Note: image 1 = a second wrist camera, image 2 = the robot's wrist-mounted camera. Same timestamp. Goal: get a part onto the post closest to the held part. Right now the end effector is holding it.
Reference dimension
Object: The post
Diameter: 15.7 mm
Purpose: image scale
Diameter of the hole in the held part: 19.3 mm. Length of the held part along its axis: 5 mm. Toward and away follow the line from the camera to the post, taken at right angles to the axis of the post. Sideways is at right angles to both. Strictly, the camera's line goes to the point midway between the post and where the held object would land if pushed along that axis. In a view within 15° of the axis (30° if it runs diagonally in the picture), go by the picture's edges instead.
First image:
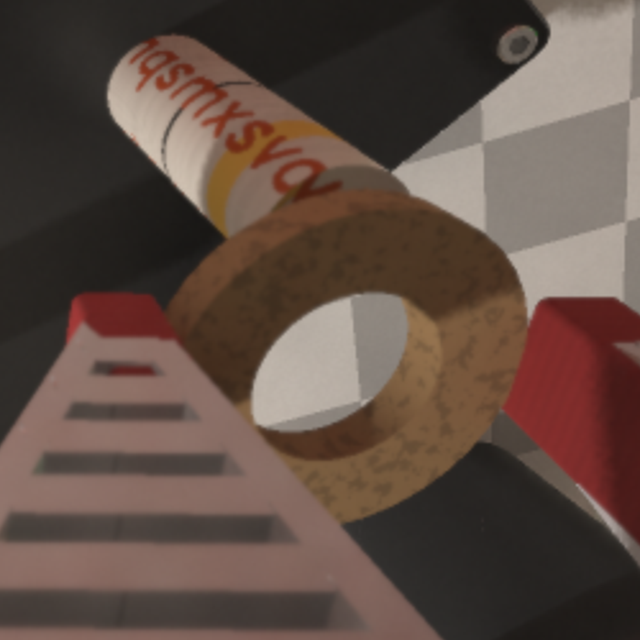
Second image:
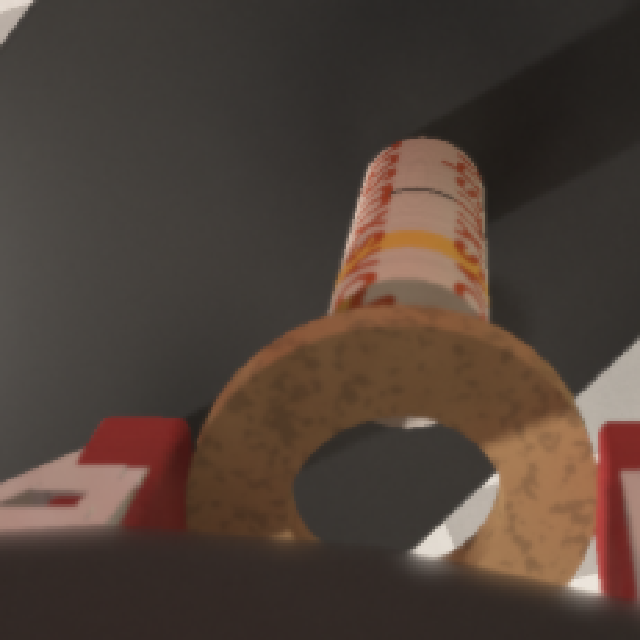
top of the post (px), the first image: (336, 235)
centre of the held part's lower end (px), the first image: (317, 353)
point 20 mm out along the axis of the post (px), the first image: (482, 359)
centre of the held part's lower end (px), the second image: (396, 481)
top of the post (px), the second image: (406, 355)
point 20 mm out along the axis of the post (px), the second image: (391, 489)
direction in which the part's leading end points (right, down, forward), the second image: [-0.11, -0.35, 0.93]
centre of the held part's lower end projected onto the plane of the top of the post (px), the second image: (398, 462)
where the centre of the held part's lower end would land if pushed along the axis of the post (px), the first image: (300, 335)
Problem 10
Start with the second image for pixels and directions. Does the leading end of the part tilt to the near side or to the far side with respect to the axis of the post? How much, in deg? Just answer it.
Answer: far side, 2°
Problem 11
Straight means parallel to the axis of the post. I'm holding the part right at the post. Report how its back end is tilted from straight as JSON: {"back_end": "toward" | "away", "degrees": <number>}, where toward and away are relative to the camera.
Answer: {"back_end": "toward", "degrees": 2}
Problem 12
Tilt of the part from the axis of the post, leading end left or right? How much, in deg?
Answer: left, 4°
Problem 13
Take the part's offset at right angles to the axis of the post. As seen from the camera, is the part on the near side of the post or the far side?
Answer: far
